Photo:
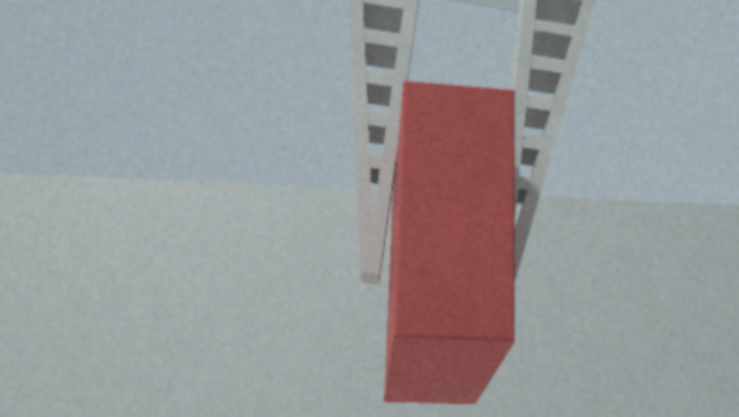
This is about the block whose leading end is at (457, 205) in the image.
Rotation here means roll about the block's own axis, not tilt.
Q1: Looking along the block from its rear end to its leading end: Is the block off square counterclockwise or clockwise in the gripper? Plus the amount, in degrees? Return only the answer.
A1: clockwise, 5 degrees
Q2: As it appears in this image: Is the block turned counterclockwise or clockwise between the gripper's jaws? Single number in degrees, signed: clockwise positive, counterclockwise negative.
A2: -5
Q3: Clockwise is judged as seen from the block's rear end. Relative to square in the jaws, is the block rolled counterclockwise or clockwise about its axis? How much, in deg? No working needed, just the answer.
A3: clockwise, 5 degrees
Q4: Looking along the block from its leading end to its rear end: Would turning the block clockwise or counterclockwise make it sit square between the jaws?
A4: clockwise
